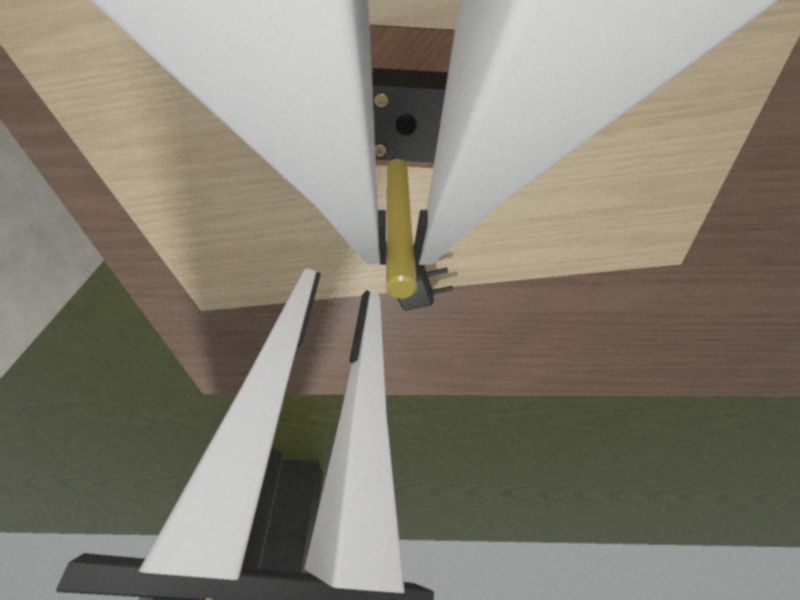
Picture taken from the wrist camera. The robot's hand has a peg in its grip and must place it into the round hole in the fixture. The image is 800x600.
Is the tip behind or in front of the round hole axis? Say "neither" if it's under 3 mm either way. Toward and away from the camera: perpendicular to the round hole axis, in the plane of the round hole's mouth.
behind
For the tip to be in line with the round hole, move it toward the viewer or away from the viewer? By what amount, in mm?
7 mm toward
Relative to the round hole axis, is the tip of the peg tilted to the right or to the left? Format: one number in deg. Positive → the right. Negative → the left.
-1.3
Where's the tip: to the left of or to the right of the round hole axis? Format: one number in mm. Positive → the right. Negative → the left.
-4
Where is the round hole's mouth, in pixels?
(406, 125)
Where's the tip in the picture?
(397, 168)
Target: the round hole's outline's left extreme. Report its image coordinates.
(395, 125)
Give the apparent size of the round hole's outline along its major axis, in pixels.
21
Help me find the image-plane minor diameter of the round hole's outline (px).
20
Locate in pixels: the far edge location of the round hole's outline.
(406, 136)
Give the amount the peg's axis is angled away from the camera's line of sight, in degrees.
25.7
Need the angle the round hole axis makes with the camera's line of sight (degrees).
20.2
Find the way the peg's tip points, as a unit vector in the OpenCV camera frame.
[0.00, -0.72, 0.70]
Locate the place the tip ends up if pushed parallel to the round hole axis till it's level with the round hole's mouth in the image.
(397, 140)
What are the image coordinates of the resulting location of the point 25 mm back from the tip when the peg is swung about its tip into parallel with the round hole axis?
(396, 197)
